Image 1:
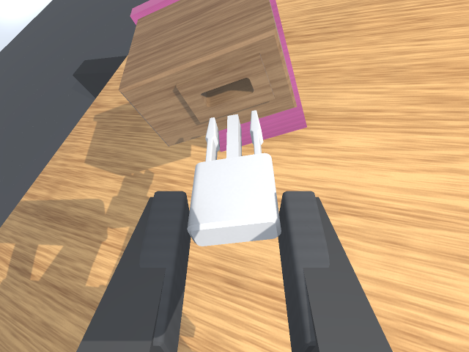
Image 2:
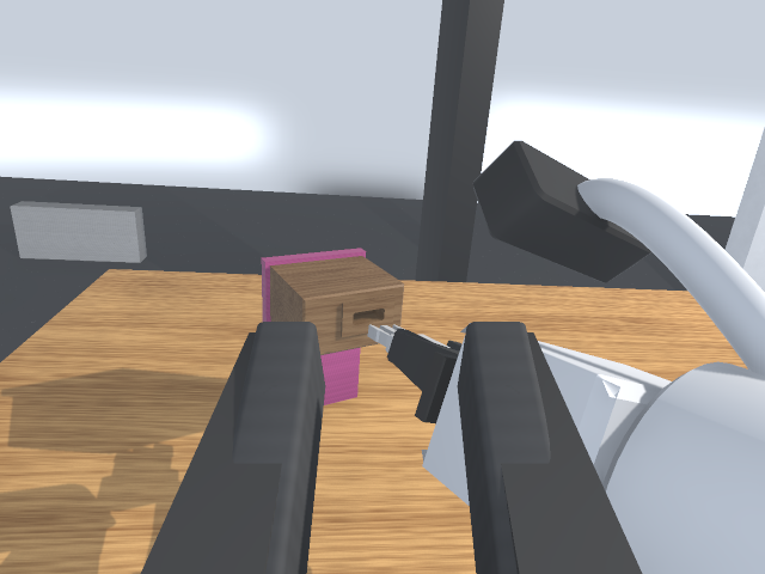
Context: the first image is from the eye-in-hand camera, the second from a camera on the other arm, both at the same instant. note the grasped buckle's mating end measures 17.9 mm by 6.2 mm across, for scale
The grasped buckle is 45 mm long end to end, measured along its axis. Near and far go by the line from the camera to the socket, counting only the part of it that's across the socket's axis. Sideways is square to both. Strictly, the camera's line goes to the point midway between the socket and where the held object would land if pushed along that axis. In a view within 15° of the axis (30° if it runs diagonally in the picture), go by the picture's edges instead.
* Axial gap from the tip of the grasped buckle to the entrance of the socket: 12 mm
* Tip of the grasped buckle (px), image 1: (234, 121)
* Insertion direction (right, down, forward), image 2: [-0.50, -0.36, 0.79]
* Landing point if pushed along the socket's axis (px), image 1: (232, 97)
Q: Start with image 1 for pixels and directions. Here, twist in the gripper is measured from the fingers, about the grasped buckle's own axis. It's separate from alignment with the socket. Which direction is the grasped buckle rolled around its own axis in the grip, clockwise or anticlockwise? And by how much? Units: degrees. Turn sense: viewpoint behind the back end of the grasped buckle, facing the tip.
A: 11° anticlockwise
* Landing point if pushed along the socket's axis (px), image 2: (370, 321)
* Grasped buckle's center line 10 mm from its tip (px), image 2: (391, 335)
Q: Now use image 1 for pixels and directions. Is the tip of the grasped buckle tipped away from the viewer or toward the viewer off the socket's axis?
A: Away
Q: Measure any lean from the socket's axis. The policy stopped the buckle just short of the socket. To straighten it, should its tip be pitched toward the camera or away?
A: Its tip should be pitched toward the camera.
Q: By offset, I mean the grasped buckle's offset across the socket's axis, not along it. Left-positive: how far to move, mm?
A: 2 mm
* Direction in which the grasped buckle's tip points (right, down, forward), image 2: [-0.51, -0.21, 0.83]
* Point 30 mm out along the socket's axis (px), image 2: (397, 341)
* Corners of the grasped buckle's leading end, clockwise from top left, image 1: (209, 118), (256, 110), (259, 125), (213, 132)
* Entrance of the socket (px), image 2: (368, 316)
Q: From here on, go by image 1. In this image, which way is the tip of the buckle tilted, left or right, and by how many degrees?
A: Right, 2 degrees
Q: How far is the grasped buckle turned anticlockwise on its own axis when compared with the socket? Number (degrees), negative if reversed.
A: -10
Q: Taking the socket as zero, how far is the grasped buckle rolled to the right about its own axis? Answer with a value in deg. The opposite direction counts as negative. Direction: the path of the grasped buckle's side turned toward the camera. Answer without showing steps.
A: 10
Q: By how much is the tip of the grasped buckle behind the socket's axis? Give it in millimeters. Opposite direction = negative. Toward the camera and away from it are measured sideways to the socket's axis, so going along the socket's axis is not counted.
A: 2
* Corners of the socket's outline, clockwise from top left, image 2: (353, 313), (384, 307), (383, 320), (352, 325)
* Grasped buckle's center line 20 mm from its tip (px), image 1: (234, 161)
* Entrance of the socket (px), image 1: (227, 93)
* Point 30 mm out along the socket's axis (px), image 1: (230, 158)
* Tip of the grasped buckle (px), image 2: (381, 330)
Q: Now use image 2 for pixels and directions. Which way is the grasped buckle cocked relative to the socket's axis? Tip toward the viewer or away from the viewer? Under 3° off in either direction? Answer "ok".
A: Away
